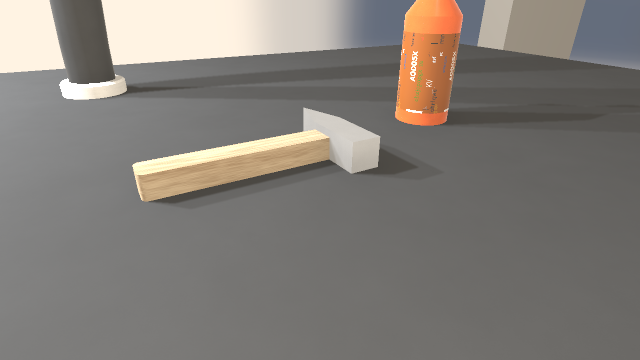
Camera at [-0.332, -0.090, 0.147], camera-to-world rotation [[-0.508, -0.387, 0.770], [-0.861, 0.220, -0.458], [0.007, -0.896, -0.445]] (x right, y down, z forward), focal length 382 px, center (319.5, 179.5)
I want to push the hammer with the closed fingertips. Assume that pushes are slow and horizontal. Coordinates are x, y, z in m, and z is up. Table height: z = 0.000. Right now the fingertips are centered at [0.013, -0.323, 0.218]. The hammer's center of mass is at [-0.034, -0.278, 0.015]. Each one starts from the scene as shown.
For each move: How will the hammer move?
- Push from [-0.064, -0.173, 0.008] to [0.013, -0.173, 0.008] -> It slides, and turns clockwise by about 30° (seen from above).
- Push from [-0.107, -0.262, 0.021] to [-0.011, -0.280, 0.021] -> It slides, and turns clockwise by about 15° (seen from above).
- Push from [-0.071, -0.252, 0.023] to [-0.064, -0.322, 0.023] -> It slides, and turns counterclockwise by about 45° (seen from above).
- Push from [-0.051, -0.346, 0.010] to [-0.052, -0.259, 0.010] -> It slides, and turns clockwise by about 40° (seen from above).
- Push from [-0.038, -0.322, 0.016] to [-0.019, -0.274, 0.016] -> It slides, and turns counterclockwise by about 15° (seen from above).
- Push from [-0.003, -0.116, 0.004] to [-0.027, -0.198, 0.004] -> It slides, and turns counterclockwise by about 10° (seen from above).
